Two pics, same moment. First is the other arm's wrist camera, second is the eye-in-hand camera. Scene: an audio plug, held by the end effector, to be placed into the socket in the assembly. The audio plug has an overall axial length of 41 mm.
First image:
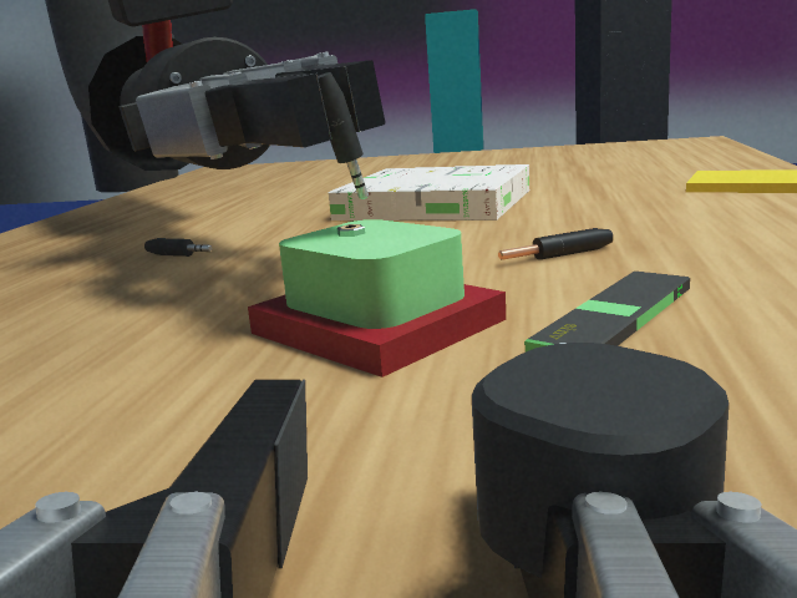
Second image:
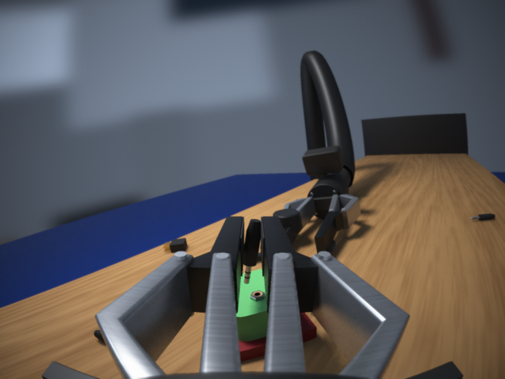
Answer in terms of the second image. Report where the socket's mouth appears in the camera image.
(257,294)

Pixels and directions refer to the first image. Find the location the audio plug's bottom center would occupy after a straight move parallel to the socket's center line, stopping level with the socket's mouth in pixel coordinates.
(366,224)

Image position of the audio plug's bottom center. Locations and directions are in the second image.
(246,283)

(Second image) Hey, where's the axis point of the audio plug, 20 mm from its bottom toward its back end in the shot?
(250,254)

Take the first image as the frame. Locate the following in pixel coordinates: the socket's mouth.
(350,226)

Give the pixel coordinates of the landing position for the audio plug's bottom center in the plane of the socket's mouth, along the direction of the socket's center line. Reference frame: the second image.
(248,294)

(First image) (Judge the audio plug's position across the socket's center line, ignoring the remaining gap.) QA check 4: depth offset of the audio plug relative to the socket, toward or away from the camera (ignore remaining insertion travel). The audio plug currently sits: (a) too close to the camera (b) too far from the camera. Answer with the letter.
b

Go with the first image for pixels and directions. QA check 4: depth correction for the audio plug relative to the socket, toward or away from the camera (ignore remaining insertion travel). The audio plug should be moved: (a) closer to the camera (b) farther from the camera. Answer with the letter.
a

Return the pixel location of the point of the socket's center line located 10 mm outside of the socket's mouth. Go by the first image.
(347,196)

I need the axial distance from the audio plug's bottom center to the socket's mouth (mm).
8.8

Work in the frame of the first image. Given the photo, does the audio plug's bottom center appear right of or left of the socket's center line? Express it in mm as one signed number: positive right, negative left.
5.4

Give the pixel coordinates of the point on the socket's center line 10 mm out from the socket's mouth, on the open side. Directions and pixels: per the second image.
(255,281)

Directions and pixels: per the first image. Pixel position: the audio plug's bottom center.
(364,197)

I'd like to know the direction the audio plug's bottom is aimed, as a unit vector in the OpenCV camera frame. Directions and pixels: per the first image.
[0.30, 0.86, 0.42]

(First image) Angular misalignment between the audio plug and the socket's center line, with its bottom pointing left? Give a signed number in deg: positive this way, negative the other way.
-13.3

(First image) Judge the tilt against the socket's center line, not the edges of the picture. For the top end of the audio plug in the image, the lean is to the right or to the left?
left

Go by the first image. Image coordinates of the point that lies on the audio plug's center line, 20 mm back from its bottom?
(344,140)

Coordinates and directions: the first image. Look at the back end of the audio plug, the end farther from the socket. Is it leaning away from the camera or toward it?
Toward it

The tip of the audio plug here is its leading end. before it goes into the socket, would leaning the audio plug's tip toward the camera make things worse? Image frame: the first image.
no
